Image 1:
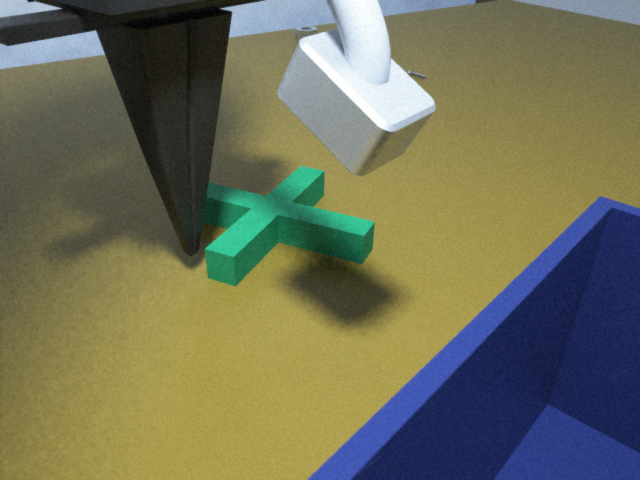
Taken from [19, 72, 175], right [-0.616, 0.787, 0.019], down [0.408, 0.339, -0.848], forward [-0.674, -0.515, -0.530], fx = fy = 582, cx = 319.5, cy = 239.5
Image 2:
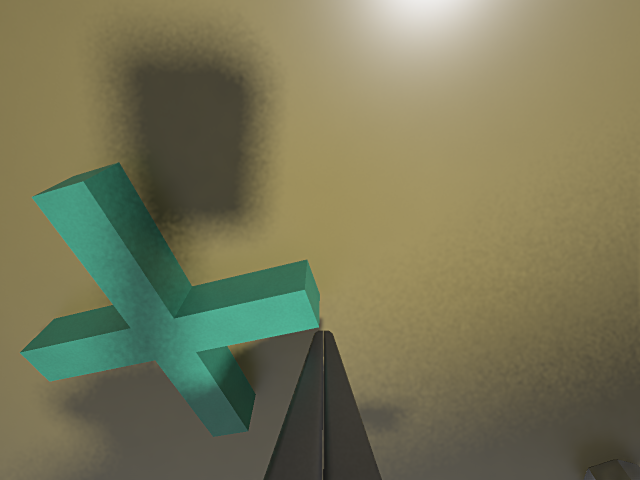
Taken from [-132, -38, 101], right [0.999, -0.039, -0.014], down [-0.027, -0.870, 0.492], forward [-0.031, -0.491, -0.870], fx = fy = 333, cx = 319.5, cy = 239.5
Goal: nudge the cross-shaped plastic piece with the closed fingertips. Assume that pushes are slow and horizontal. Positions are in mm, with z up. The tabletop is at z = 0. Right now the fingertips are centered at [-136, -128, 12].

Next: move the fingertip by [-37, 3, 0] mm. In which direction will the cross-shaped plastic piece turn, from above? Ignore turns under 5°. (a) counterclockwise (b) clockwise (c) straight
a
